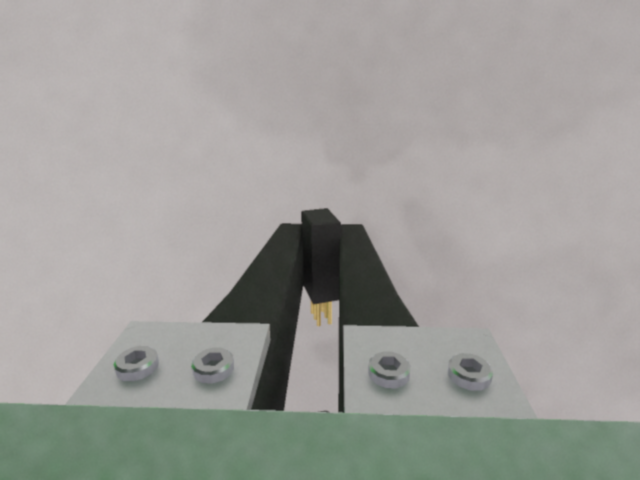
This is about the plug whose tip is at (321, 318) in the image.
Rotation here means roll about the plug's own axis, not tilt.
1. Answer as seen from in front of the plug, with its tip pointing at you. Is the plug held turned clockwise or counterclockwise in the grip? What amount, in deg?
clockwise, 18.7°
